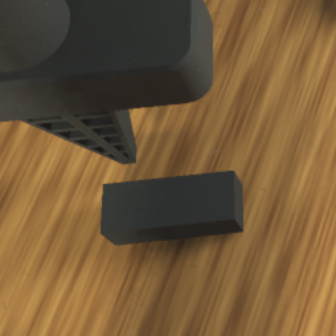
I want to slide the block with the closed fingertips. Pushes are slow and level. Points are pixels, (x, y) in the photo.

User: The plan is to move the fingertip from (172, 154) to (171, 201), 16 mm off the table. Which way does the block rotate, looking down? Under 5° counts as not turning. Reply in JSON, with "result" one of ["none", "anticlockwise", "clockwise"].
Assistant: {"result": "none"}
